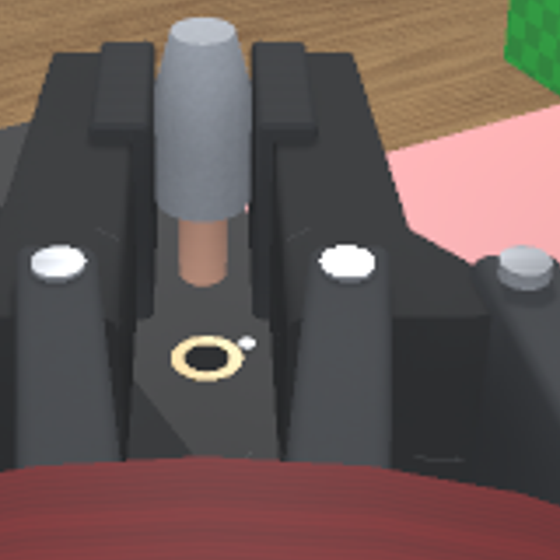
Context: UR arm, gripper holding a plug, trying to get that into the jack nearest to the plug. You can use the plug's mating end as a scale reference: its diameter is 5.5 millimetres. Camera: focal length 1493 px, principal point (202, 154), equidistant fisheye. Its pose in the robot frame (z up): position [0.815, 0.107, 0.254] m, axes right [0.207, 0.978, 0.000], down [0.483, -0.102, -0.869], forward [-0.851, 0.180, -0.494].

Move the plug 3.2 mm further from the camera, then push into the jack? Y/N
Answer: Yes. It's already straight, so go ahead.
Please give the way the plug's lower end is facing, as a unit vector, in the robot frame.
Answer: [0.00, 0.00, -1.00]
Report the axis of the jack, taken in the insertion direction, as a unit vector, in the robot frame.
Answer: [0.00, 0.00, -1.00]
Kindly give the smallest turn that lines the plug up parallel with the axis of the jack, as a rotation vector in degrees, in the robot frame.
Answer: [0, 0, 0]
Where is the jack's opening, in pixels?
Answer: (206, 358)
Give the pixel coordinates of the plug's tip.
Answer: (202, 277)
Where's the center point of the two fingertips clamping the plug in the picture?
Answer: (202, 134)
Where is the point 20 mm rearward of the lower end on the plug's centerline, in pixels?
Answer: (202, 127)
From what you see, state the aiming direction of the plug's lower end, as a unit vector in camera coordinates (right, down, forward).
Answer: [0.00, 0.87, 0.49]
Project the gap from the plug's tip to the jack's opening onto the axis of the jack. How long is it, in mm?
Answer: 14.4 mm
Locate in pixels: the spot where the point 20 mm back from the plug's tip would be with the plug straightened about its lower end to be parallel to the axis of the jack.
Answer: (202, 127)
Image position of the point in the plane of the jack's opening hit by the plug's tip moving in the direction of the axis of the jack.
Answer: (202, 374)
